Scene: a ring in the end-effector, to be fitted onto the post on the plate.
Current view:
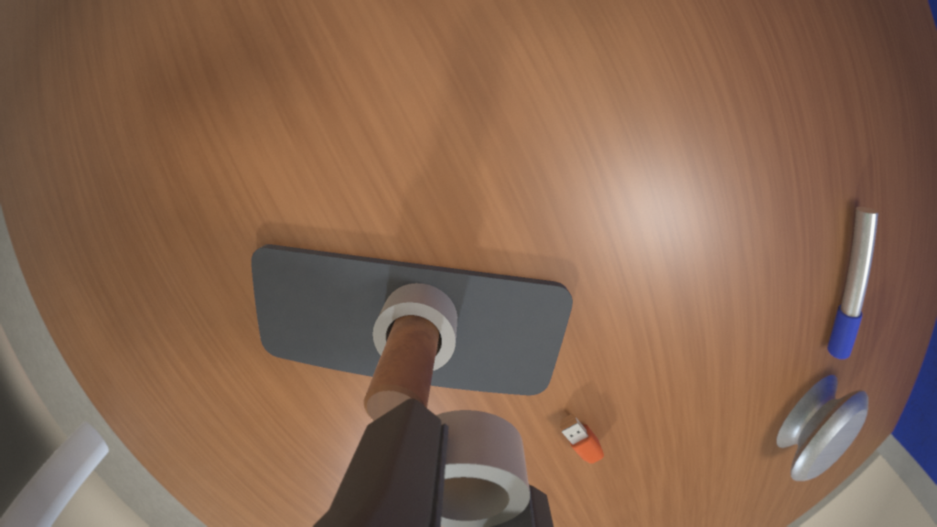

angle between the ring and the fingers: 0 deg
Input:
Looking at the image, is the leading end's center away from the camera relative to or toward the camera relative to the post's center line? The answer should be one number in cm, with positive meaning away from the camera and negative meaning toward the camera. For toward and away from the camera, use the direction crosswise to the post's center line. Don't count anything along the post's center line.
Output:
0.44
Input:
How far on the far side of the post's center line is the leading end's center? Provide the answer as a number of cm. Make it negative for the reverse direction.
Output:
0.44
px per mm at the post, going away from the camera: 2.9
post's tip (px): (393, 411)
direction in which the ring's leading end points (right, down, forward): [0.02, -0.34, 0.94]
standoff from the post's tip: 0.47 cm
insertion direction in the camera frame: [0.02, -0.34, 0.94]
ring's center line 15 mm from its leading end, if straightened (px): (465, 499)
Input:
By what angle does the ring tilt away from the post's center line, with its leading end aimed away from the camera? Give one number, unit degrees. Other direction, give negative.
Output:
0
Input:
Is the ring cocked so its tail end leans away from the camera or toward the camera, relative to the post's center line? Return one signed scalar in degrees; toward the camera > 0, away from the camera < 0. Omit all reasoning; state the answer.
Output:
0
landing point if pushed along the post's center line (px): (466, 434)
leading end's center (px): (466, 448)
